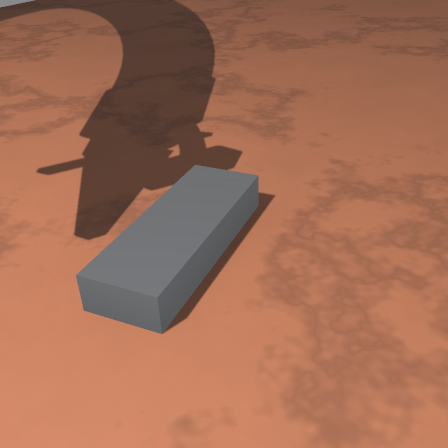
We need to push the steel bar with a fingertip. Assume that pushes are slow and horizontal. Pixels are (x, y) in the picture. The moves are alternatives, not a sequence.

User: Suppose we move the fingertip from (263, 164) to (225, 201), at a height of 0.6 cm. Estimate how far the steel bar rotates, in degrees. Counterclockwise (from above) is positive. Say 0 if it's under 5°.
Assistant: 0

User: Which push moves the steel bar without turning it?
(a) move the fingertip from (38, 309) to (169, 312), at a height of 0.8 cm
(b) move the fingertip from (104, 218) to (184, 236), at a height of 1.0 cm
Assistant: (b)

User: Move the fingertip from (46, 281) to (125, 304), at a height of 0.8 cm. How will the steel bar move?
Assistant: It slides, and turns counterclockwise by about 20° (seen from above).

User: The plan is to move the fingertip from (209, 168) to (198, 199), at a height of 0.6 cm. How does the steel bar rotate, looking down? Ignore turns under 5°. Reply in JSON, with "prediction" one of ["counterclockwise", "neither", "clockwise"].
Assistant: {"prediction": "neither"}

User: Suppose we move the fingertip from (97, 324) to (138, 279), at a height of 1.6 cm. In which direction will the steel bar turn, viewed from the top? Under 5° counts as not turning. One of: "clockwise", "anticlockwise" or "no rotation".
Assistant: no rotation

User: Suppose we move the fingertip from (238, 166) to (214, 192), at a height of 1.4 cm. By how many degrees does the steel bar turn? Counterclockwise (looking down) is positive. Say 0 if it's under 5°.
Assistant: 0
